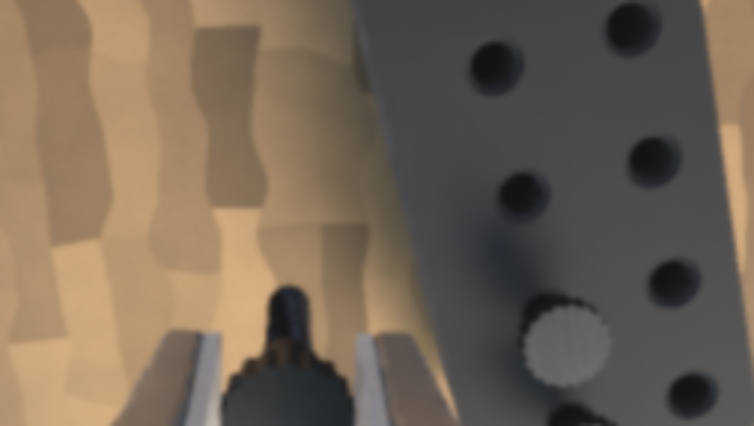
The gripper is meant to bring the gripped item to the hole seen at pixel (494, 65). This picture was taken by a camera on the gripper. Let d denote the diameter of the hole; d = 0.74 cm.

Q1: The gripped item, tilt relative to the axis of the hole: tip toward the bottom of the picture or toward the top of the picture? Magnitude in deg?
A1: 0 deg
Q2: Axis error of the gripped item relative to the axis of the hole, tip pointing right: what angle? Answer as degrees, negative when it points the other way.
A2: 0
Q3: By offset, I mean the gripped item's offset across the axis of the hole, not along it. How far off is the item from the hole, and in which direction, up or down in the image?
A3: 26.5 mm down
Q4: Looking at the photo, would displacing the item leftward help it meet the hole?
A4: No
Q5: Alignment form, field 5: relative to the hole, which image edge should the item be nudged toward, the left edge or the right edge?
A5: Right edge
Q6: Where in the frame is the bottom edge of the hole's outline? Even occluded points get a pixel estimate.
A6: (493, 89)
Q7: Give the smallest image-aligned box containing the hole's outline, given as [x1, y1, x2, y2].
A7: [471, 42, 517, 88]
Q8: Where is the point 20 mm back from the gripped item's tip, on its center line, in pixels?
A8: (288, 360)
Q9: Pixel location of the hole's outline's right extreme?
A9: (517, 65)
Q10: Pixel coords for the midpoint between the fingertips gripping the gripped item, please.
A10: (287, 412)
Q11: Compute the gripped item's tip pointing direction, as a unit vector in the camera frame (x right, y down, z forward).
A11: [0.00, -0.37, 0.93]
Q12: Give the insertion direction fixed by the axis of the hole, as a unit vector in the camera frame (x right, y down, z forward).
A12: [0.00, -0.37, 0.93]
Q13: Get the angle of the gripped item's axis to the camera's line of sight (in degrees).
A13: 19
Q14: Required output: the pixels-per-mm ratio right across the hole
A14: 6.2
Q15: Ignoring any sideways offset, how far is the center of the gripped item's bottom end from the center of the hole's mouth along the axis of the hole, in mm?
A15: Hard to tell when looking along the axis: about 37 to 57 mm. A side view would settle it.
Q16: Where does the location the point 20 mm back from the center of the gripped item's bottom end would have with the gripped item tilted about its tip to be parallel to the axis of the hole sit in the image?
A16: (288, 360)
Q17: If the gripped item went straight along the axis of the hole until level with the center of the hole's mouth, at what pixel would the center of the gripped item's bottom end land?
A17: (289, 225)
